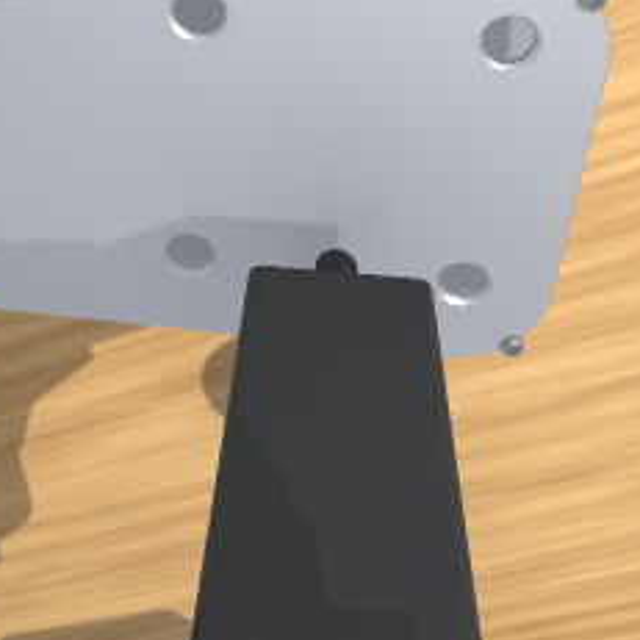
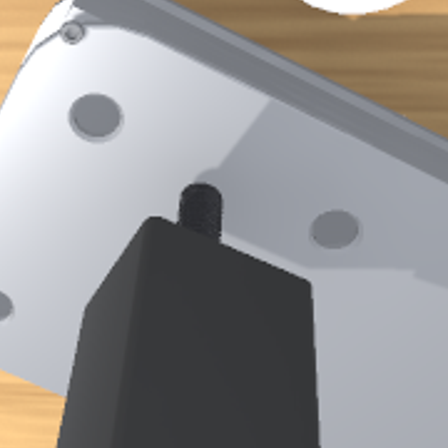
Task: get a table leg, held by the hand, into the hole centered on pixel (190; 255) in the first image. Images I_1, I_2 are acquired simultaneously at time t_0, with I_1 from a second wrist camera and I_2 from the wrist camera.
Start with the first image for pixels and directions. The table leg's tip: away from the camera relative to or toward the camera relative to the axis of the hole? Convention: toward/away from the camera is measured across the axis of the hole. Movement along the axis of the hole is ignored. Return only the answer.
Toward

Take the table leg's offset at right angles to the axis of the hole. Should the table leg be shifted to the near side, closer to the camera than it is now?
No

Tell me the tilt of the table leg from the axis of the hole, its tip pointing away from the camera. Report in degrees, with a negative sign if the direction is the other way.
11

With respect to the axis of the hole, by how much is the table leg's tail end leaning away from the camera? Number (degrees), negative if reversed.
-11

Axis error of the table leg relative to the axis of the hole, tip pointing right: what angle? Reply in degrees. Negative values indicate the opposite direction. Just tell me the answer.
1
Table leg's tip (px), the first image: (336,267)
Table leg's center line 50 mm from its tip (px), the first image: (332,508)
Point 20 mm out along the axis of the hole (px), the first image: (168,344)
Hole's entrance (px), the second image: (335,233)
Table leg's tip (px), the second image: (201,197)
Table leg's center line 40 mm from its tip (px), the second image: (184,402)
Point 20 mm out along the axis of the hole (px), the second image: (359,308)
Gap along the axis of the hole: 3 mm
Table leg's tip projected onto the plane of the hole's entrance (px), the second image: (201,188)
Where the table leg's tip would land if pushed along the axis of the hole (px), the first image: (336,255)

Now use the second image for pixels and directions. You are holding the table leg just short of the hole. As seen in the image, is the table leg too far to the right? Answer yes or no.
No

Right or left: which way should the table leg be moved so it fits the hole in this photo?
right
